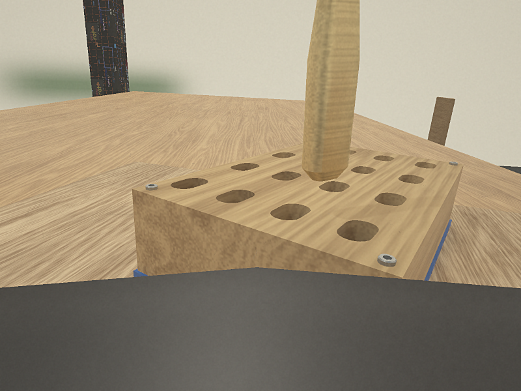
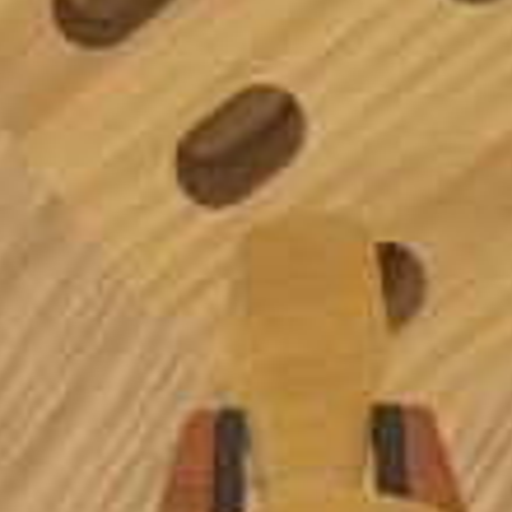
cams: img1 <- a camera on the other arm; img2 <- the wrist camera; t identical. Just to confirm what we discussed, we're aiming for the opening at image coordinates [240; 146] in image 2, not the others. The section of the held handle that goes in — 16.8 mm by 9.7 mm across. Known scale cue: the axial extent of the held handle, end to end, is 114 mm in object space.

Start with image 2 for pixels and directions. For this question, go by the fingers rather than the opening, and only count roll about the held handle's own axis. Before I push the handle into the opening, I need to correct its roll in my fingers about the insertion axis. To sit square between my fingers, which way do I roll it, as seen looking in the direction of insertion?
Clockwise

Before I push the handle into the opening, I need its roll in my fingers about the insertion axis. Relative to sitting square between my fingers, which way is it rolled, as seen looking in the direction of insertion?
Counterclockwise

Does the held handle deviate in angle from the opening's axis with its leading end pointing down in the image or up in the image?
up

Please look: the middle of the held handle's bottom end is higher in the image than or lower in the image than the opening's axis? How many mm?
9.2 mm lower

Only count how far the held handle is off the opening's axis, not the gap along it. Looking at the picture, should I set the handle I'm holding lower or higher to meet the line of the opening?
higher

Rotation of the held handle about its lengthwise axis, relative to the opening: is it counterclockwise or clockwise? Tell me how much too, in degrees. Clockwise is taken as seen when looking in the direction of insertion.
27° clockwise

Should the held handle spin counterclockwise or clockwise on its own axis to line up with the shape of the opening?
counterclockwise

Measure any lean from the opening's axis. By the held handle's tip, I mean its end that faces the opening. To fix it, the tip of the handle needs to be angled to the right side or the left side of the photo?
It needs to be angled to the left side.

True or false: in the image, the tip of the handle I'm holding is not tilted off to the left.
True
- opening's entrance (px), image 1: x=290, y=211
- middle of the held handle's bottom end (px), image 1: x=324, y=177
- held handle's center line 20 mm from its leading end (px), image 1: x=329, y=117
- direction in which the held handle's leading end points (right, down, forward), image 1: [0.00, 0.91, 0.41]
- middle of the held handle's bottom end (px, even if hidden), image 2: x=304, y=246
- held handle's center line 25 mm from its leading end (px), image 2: x=305, y=313
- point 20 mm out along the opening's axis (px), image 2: x=248, y=177
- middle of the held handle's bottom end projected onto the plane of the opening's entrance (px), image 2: x=294, y=217
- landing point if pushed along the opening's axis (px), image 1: x=319, y=219

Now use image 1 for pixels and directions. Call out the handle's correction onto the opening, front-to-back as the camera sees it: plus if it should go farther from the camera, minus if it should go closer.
+4.9 mm

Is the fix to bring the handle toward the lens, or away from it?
Away from the lens, 4.9 mm.
